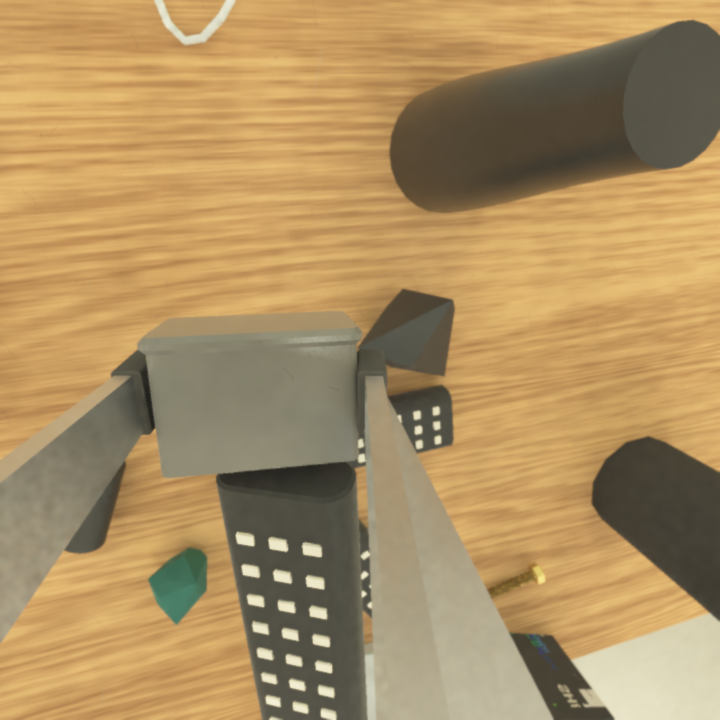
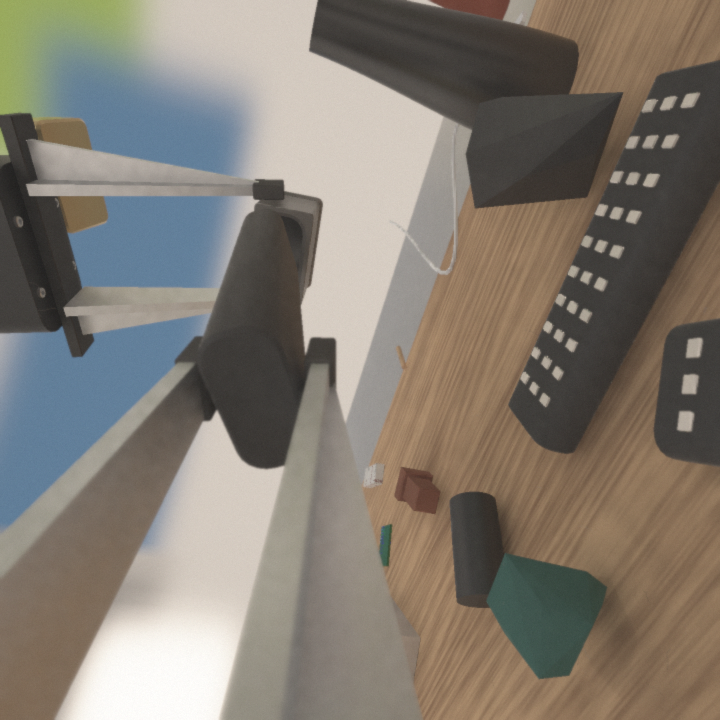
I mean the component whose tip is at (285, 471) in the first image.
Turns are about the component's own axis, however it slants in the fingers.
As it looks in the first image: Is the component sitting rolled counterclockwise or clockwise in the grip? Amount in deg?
Clockwise, 13°
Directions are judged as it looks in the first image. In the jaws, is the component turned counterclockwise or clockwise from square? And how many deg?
Clockwise, 13°
